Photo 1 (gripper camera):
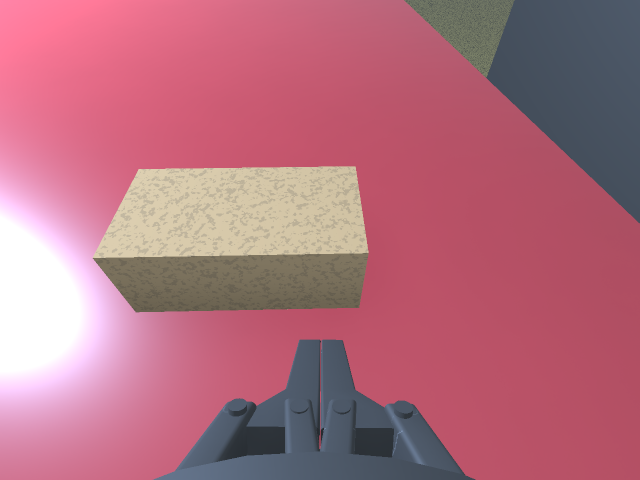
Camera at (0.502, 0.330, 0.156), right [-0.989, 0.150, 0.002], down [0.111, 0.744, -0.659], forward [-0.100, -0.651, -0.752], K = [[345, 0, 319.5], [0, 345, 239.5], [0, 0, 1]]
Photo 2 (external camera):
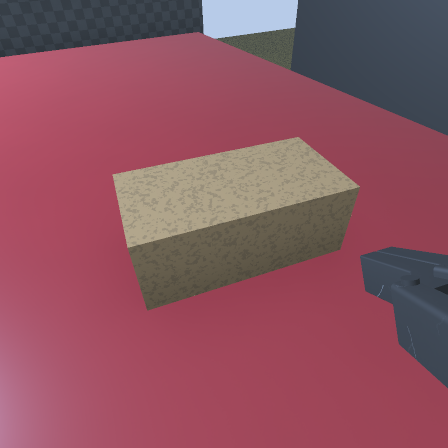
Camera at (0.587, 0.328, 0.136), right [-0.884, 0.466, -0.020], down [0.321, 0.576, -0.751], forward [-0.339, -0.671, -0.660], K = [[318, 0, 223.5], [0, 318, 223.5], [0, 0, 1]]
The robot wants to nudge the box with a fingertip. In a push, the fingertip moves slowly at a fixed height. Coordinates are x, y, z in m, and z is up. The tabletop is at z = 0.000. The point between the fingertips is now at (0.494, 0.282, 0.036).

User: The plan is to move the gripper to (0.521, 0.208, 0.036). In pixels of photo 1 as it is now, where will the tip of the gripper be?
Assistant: (241, 220)

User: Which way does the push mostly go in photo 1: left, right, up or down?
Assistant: up

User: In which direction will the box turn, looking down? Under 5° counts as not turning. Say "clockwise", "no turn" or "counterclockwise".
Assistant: no turn

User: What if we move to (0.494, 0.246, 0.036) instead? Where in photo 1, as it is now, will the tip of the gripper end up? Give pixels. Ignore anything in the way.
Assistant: (307, 276)

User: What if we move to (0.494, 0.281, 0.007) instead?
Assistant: (320, 385)

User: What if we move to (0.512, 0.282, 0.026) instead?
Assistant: (271, 377)

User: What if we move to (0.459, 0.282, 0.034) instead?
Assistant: (415, 347)

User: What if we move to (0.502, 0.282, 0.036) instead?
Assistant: (298, 362)
